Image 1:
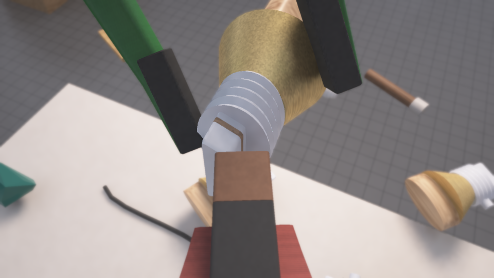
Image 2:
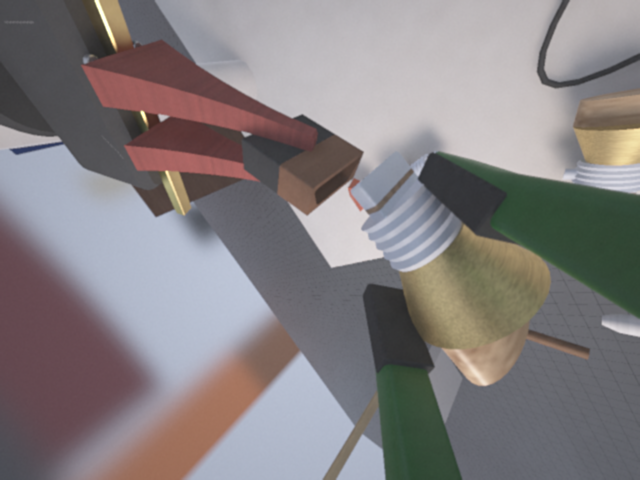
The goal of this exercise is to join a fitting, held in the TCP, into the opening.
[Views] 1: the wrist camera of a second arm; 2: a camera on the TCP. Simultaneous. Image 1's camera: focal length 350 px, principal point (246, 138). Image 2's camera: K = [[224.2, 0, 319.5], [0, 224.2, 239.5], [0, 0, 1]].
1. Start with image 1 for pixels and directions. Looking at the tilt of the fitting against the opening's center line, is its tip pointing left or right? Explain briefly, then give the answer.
Tip at (217, 175)
50 mm back along its center line: (261, 87)
If it were straight, that would be at (220, 83)
The difference has a component of 41.1 px right
At about 2.26 px/mm, that's 41.1 / 2.26 = 18.2 mm
Its back end leans asin(18.2 / 50) = 21° that way, so its tip points left
=> left
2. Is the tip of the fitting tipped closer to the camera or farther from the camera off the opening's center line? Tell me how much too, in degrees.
farther, 1°
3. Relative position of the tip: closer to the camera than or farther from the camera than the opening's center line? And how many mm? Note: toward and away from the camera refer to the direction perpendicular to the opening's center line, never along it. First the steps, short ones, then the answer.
Image 1: tip at (217, 175), opening at (242, 188)
Image 2: tip at (371, 171), opening at (336, 182)
Let g be the gap along the axis, d the offset away from image 1's camera, and s the offset to the right in image 1
s ≈ -8.4 mm
In image 1 it looks 4.9 mm out along the axis: 0.83 g - 0.55 d - 0.02 s = 4.9
In image 2 it looks 9.4 mm out along the axis: 0.95 g + 0.22 d + 0.2 s = 9.4
Solving: g = 10.1 mm, d = 6.7 mm
=> farther, 6.7 mm
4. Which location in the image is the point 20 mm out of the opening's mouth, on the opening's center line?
(241, 141)
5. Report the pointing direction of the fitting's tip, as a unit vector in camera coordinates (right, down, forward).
[-0.34, 0.71, -0.62]
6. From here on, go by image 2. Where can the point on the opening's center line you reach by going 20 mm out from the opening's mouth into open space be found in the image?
(376, 208)
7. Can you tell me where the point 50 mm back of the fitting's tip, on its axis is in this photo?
(446, 265)
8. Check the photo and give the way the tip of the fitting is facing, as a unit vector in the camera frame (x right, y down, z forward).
[-0.65, -0.76, -0.09]
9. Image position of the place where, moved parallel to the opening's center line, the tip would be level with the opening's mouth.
(351, 159)
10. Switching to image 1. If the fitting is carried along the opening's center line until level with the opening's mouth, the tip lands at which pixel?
(216, 200)
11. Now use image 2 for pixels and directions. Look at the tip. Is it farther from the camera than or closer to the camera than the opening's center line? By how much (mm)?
0.0 mm
